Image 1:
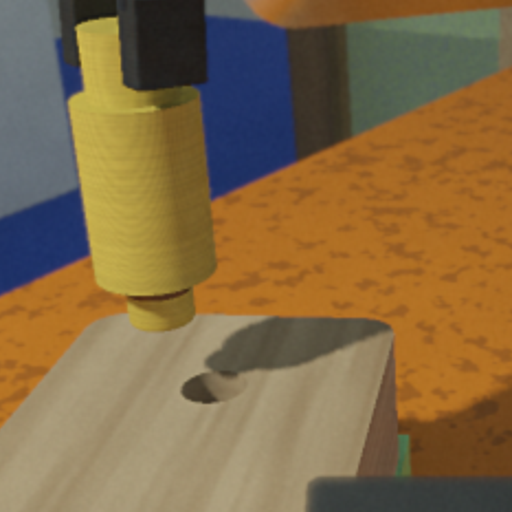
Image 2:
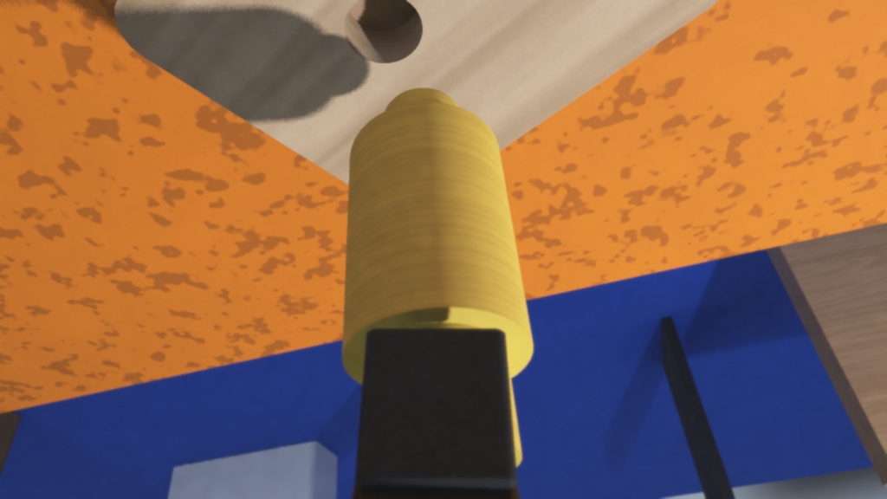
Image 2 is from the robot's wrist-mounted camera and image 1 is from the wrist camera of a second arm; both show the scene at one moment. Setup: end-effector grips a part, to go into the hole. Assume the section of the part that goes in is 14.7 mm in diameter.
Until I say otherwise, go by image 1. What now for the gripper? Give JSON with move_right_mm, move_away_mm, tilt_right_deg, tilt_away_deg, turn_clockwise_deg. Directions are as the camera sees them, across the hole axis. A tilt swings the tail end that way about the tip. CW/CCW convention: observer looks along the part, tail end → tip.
{"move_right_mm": 9.3, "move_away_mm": -4.1, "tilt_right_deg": -1, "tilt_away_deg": 0, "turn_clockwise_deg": 0}
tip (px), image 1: (163, 318)
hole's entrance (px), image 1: (214, 386)
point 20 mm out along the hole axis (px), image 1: (204, 307)
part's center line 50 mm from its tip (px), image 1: (134, 98)
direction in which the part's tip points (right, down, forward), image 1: [0.02, 0.91, 0.42]
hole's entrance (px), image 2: (383, 30)
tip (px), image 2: (422, 118)
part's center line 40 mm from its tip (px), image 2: (434, 296)
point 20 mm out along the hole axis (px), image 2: (385, 96)
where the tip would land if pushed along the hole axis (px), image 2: (417, 63)
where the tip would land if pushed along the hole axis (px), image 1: (172, 384)
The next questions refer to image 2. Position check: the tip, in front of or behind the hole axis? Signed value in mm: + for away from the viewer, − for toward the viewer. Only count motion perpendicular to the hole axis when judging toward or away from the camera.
+8
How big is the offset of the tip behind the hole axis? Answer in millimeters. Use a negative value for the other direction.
+8
